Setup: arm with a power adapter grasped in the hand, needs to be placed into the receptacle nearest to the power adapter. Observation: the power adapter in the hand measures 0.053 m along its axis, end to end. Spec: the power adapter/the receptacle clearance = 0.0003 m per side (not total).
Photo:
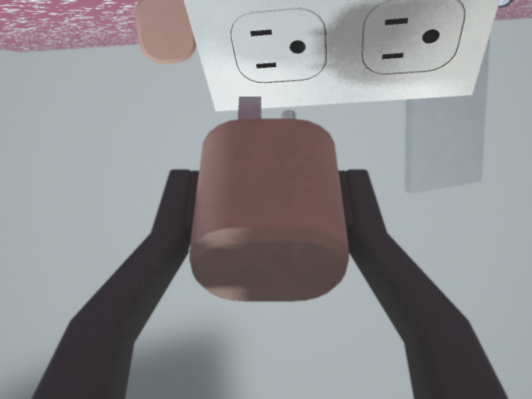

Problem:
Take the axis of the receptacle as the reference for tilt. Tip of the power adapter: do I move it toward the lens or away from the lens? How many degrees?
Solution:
Toward the lens, 4°
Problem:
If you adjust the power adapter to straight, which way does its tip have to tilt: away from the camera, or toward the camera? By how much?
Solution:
Toward the camera, 4 degrees
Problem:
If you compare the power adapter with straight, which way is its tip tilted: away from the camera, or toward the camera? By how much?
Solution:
Away from the camera, 4 degrees
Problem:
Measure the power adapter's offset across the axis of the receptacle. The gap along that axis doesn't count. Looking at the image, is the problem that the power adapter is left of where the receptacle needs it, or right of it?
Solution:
It's left of it.
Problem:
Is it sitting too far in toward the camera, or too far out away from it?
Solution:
Too far out away from it
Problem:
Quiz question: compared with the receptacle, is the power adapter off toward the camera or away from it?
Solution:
Away from it
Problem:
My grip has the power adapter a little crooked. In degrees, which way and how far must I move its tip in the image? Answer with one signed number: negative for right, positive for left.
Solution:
-2°
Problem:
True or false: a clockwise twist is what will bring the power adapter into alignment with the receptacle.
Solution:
False
